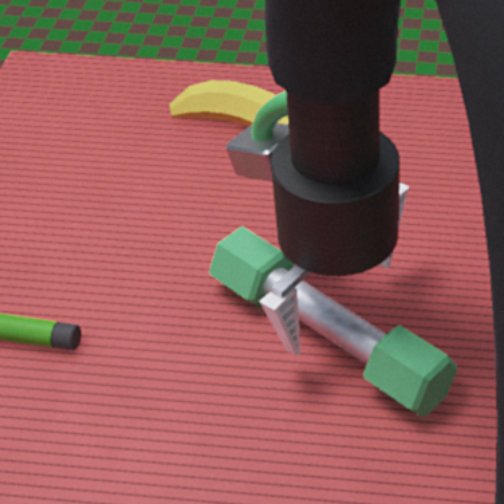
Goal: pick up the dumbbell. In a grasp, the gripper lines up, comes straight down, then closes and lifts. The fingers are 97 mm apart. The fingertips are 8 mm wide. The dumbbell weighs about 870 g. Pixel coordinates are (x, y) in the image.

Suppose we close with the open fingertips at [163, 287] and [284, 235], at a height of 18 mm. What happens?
It slips out as the fingers close.
